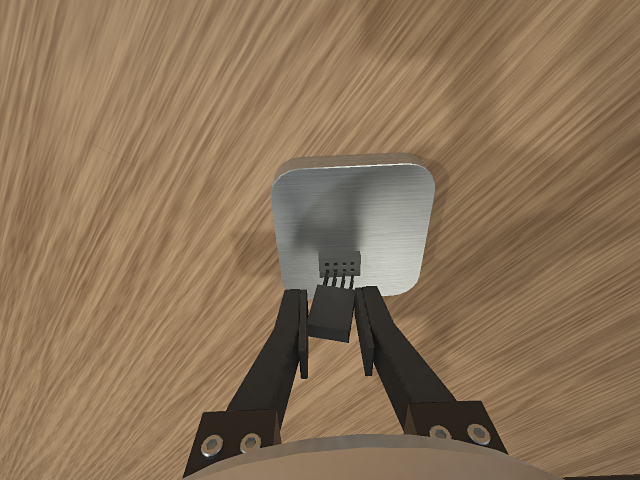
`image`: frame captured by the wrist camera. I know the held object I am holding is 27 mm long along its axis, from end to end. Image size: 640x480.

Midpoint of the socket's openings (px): (339, 267)
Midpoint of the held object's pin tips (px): (339, 276)
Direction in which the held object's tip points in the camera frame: [0.20, -0.66, 0.72]
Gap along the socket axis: 4.1 mm
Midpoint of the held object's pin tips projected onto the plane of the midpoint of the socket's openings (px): (339, 270)
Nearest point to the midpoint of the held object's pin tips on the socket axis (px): (340, 273)
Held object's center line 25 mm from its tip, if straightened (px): (345, 324)
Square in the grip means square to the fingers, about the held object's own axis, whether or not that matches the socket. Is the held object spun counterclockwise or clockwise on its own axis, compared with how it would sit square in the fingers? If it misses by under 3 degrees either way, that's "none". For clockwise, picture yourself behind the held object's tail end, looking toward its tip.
none
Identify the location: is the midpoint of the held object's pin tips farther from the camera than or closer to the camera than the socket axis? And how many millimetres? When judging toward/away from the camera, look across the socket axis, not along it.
Farther, 1.4 mm
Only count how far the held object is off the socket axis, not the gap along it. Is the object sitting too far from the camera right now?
Yes
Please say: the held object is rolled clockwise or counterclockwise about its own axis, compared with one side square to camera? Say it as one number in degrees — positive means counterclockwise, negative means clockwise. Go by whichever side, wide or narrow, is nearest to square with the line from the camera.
8
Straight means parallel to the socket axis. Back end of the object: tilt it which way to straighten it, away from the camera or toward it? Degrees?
Toward the camera, 6°
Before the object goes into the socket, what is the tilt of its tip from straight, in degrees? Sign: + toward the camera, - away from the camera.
+6°
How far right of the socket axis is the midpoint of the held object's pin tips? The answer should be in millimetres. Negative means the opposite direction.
-0.5
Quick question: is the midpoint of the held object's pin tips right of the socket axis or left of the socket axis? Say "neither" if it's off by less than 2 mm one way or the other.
neither
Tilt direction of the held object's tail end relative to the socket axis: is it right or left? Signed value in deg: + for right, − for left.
-14
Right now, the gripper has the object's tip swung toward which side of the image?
Right
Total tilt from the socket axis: 15 degrees
